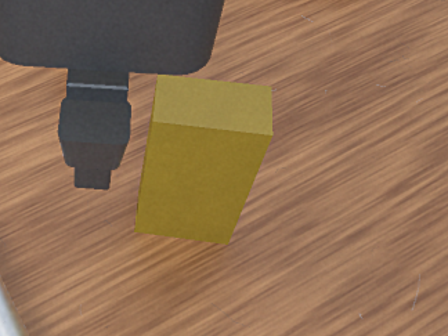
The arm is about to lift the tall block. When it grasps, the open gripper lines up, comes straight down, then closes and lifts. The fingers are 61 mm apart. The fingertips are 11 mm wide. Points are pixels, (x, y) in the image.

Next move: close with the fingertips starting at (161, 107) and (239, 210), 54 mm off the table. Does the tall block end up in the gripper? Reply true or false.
true
